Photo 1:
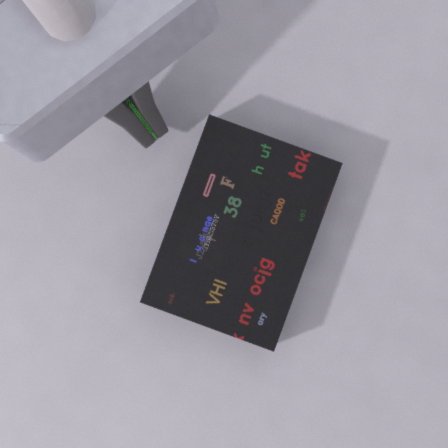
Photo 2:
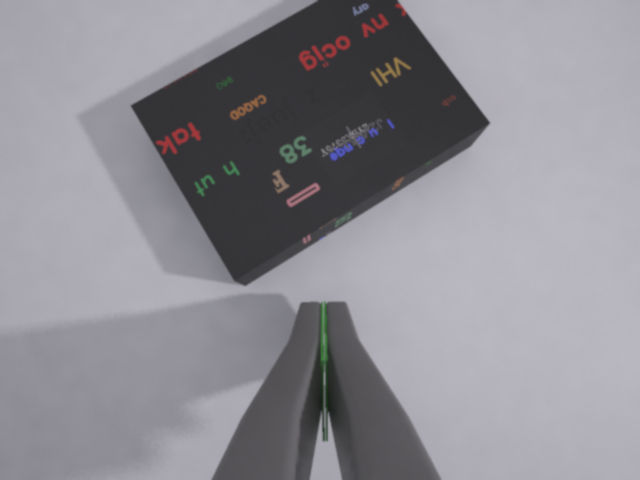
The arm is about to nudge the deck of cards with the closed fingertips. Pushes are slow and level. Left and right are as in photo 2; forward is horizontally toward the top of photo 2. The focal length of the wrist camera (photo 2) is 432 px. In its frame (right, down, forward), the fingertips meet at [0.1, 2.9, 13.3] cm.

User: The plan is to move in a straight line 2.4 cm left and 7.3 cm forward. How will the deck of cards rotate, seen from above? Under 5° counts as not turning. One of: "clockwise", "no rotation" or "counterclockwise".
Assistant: clockwise
